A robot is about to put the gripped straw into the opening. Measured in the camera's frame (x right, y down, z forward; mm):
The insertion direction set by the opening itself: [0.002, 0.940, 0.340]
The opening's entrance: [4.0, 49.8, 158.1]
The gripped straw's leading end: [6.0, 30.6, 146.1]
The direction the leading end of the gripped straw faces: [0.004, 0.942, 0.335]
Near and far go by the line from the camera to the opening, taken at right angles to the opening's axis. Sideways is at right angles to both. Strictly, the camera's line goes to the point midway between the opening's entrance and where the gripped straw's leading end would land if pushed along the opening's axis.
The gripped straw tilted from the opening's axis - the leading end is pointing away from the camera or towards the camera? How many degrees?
0°
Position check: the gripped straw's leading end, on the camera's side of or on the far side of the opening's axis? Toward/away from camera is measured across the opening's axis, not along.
Camera's side
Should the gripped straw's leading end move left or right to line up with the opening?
Left
